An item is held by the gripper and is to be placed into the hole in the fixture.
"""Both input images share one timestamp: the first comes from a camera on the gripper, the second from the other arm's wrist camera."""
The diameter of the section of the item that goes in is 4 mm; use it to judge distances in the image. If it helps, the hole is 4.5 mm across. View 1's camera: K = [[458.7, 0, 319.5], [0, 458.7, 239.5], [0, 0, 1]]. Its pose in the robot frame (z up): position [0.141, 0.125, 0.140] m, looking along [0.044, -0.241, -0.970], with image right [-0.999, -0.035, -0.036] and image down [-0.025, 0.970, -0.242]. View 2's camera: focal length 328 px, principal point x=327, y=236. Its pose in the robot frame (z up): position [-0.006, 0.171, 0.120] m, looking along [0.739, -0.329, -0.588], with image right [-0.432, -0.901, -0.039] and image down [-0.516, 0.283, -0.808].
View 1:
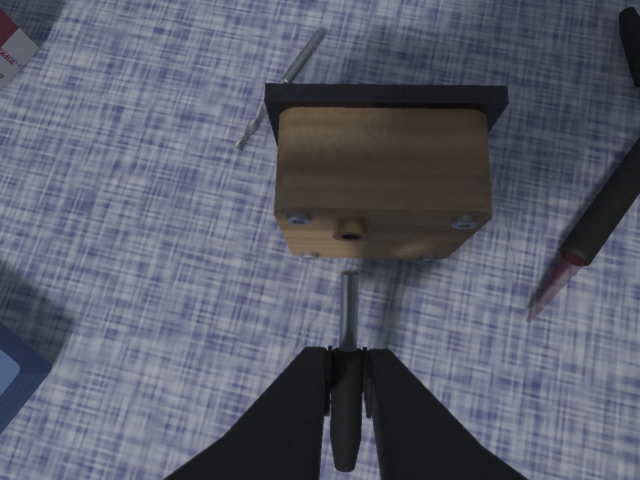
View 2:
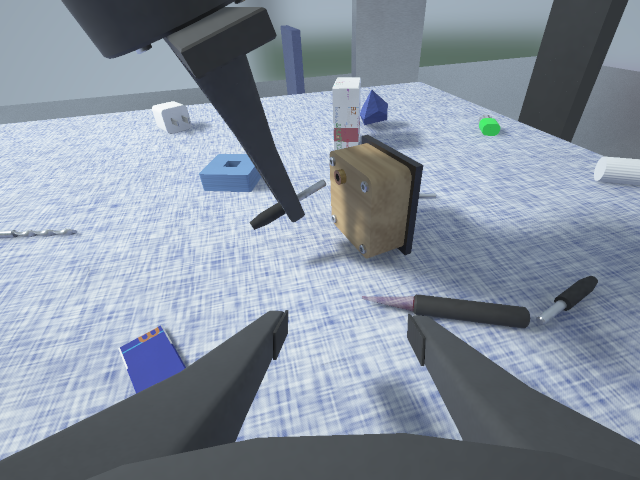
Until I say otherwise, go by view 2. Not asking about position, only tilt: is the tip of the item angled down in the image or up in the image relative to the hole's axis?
up
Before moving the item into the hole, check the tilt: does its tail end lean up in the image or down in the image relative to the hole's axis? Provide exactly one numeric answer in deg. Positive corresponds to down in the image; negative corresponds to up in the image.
+16.4
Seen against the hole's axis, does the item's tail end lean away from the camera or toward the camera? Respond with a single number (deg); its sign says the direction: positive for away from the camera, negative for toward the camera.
+9.3
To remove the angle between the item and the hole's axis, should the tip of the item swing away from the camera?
yes
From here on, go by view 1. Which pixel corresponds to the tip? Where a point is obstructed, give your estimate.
x=350, y=271
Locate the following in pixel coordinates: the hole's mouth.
x=351, y=237
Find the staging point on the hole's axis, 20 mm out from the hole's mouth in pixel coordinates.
x=349, y=329
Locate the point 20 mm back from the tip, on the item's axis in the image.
x=347, y=360
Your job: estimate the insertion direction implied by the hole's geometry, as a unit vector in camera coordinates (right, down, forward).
[0.03, -0.97, 0.24]
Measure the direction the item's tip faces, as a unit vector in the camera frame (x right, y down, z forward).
[0.02, -1.00, -0.08]
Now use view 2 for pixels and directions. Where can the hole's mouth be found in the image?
x=337, y=177
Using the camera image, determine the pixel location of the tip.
x=324, y=182
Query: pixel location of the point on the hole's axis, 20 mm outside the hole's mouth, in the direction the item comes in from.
x=303, y=186
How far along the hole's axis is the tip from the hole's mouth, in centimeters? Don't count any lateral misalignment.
0.75 cm
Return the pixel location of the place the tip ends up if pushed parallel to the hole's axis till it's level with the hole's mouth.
x=337, y=178
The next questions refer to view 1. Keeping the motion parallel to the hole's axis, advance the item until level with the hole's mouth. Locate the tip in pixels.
x=350, y=237
